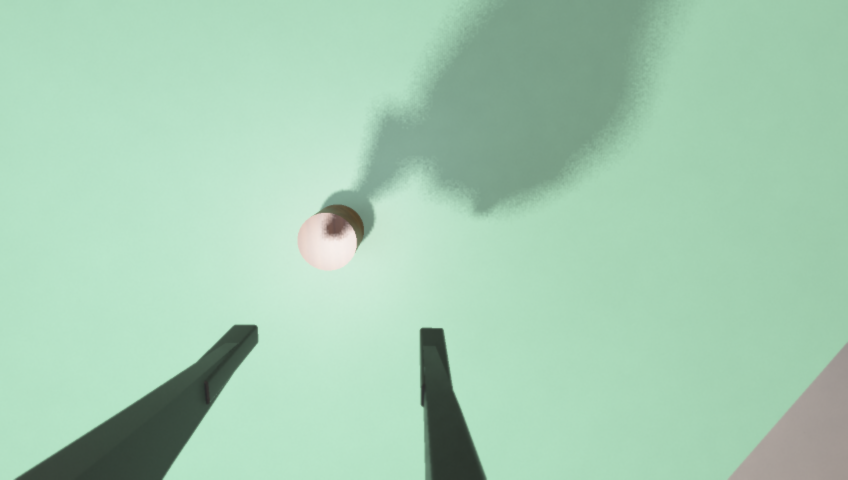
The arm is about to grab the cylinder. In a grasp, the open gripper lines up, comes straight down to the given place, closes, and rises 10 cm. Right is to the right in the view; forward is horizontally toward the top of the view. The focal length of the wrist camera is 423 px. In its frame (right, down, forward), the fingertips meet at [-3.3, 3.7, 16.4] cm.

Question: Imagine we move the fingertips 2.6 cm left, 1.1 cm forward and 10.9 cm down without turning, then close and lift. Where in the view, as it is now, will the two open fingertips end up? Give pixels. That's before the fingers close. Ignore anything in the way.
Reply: [278, 243] and [377, 245]

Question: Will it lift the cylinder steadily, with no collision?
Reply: Yes.

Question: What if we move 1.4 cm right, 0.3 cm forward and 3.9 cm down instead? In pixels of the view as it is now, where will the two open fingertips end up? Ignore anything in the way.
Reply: [316, 293] and [447, 295]

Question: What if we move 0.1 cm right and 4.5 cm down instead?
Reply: [294, 294] and [420, 296]

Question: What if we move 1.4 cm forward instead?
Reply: [255, 298] and [419, 301]

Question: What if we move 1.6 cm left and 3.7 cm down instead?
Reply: [252, 300] and [384, 302]
